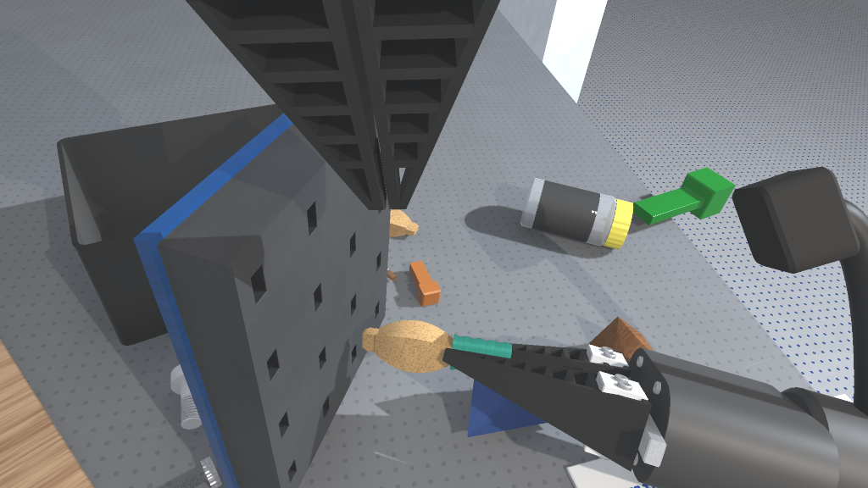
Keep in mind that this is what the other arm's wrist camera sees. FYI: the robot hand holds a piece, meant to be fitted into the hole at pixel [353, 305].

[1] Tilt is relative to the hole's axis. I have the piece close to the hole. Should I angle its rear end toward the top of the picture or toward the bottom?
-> Bottom
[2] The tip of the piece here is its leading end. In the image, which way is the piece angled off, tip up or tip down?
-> Tip down
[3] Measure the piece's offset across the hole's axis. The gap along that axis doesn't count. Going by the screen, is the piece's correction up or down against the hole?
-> The correction is up on the screen.
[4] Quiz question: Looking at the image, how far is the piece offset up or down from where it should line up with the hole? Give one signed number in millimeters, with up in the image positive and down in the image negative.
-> -13.1 mm
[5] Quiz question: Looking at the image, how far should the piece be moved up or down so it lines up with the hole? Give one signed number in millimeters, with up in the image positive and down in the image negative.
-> +13.1 mm
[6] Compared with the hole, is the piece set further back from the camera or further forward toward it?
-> Further back
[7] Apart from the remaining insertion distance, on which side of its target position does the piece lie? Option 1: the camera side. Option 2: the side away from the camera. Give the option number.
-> 2
